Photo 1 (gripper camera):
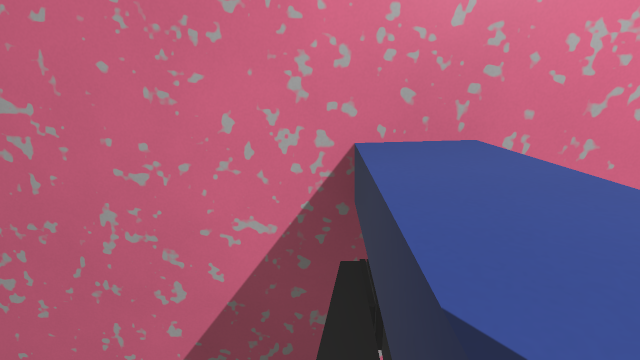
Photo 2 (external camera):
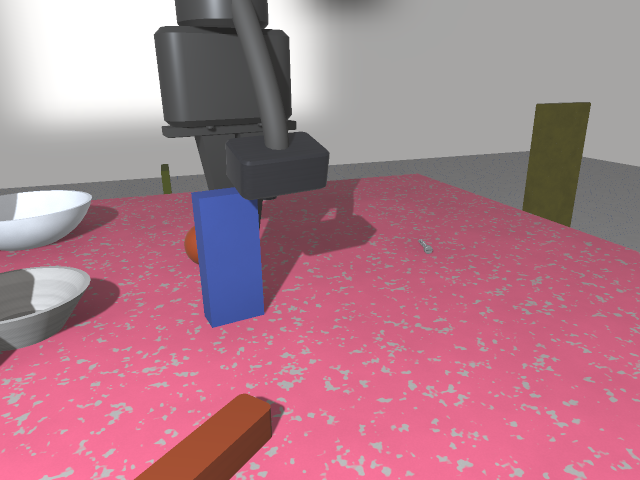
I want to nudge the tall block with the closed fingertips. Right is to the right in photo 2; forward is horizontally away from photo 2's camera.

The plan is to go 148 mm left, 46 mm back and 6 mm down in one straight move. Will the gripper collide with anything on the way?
Yes.
